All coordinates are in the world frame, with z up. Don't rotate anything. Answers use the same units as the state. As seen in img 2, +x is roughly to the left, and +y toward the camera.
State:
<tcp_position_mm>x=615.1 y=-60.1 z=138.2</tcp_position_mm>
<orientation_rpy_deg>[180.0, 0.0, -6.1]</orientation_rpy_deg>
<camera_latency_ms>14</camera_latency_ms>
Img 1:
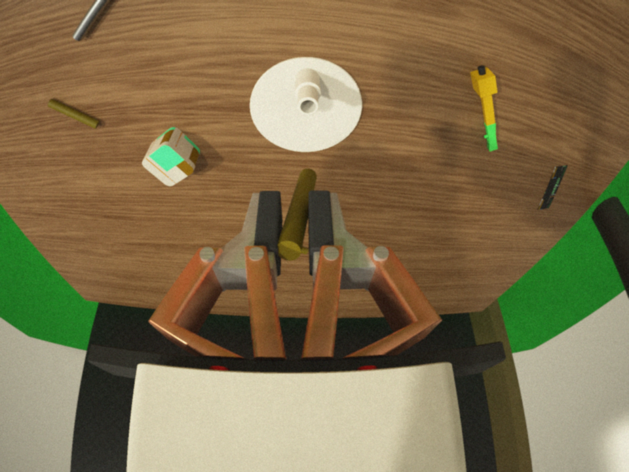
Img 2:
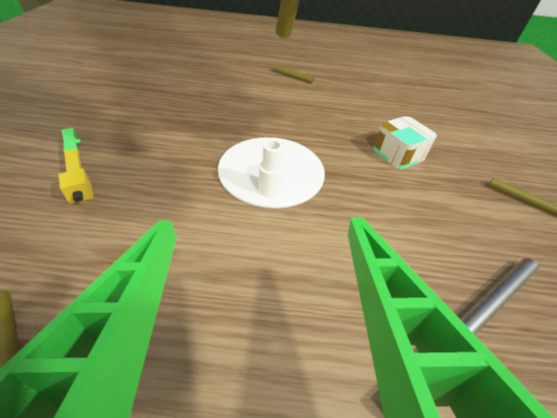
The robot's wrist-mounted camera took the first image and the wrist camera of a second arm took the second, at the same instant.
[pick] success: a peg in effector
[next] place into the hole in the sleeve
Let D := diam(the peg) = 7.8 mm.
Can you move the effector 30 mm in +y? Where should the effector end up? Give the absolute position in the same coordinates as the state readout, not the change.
x=615.1 y=-30.1 z=138.2
